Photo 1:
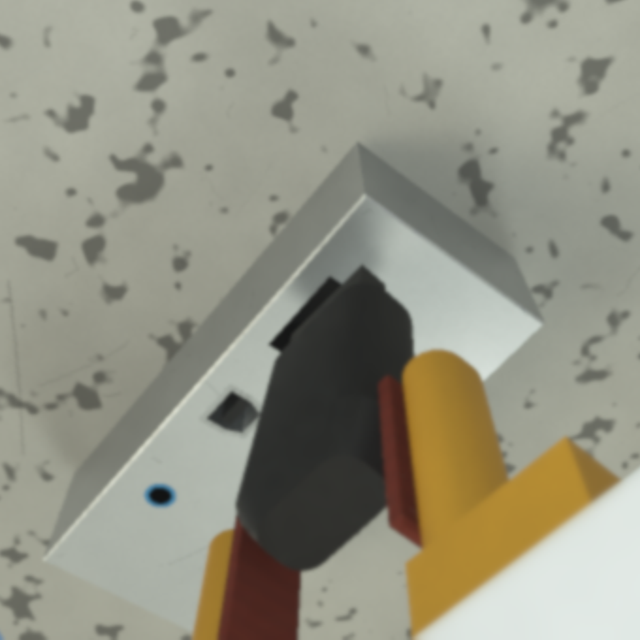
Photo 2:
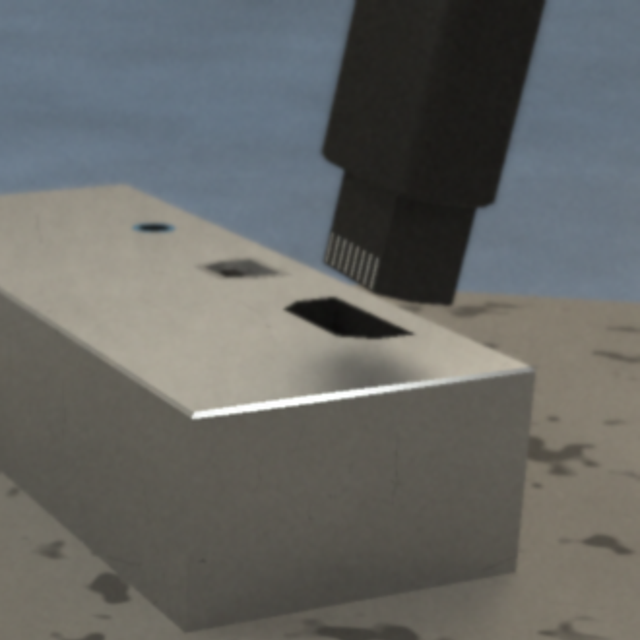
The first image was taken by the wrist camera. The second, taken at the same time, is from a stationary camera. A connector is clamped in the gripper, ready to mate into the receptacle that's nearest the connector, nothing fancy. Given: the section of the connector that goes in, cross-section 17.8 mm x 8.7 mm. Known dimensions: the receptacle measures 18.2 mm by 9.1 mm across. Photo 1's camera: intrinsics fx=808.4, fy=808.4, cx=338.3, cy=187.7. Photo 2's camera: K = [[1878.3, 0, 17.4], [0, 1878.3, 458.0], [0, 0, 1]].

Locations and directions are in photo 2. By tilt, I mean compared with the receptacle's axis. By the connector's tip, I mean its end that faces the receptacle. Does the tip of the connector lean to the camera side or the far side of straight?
It leans to the camera side, by 2°.
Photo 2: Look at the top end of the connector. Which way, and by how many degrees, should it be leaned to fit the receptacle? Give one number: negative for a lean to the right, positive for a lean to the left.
+9°
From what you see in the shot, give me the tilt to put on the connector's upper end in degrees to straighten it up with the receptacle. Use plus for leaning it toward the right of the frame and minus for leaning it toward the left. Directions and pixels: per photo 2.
-9°
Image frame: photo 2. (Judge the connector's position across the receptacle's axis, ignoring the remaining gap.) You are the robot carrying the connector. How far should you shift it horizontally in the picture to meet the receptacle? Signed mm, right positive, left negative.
-4.1 mm
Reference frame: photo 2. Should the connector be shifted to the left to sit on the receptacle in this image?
Yes
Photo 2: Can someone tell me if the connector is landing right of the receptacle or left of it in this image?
It's landing right of it.
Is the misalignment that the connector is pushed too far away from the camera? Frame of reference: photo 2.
No
